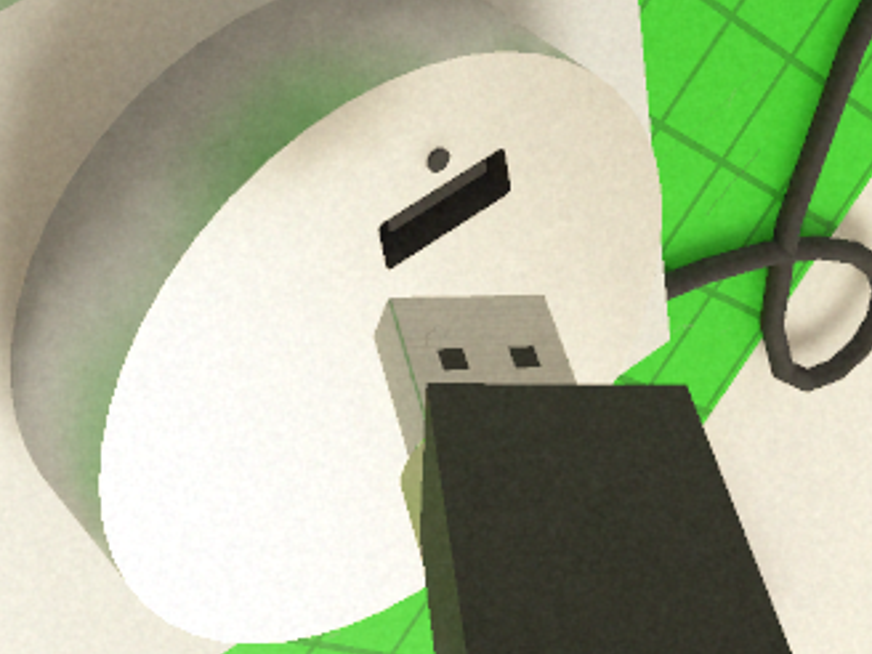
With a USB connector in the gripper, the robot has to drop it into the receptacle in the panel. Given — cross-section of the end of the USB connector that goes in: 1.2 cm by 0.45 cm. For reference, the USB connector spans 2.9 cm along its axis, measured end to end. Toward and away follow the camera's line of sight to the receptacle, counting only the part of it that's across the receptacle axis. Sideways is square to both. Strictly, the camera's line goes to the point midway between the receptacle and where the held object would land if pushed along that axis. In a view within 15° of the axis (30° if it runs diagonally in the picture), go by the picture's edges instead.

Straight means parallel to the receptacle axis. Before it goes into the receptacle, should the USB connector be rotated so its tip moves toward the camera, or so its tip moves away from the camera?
It should be rotated so its tip moves toward the camera.
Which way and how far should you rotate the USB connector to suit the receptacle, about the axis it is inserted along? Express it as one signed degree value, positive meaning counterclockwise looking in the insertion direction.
+20°
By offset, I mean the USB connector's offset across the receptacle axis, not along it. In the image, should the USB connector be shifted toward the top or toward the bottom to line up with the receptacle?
Toward the top
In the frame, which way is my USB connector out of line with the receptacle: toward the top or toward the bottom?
bottom
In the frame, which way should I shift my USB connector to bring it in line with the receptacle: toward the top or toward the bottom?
top
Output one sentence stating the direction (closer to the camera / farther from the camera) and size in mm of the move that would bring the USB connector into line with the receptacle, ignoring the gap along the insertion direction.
Move it 6 mm farther from the camera.
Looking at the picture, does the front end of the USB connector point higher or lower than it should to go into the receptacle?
higher
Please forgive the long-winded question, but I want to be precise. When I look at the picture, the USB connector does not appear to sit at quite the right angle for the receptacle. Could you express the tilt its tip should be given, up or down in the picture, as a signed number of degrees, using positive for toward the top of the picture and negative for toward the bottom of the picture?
-25°
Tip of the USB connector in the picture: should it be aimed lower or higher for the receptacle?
lower
